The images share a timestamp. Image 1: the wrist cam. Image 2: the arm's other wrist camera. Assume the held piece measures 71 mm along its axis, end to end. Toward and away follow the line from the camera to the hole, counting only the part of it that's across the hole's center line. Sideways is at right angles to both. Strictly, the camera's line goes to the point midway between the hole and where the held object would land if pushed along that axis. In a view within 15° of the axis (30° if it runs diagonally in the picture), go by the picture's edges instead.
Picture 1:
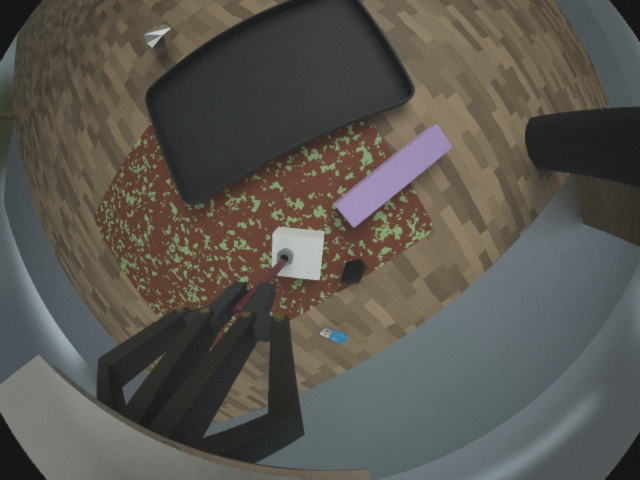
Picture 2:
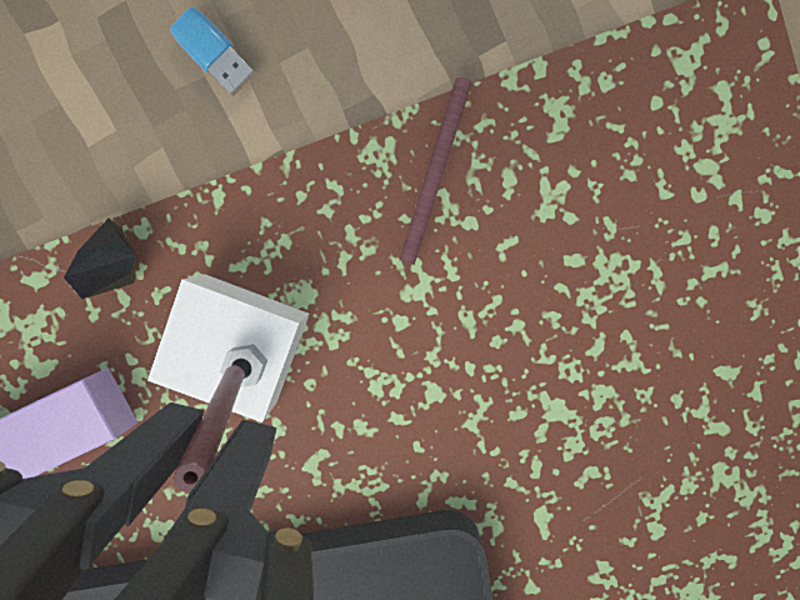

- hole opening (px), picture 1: (284, 258)
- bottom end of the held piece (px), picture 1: (282, 262)
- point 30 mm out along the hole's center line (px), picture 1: (276, 274)
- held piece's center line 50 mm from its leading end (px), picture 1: (254, 293)
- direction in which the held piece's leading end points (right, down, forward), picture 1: [0.18, -0.28, 0.94]
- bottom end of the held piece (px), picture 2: (234, 375)
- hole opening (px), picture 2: (241, 368)
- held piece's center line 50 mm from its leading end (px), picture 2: (208, 436)
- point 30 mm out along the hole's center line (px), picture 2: (212, 393)
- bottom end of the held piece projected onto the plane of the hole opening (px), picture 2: (241, 368)
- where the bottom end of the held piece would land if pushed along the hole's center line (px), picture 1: (284, 258)

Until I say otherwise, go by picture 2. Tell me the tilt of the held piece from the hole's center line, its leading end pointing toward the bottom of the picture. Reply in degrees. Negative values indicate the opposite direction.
-3

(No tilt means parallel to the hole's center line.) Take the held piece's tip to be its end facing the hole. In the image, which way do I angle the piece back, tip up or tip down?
Tip down

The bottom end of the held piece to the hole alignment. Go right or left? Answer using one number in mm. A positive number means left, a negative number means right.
0.1

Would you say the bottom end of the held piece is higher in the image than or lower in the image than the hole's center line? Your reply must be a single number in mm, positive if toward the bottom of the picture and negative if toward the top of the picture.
0.0

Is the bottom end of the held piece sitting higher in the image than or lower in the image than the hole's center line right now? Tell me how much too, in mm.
0.0 mm

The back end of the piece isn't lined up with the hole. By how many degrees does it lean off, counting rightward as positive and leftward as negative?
+9°

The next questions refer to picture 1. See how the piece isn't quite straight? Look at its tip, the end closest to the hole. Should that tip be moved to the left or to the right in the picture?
Left
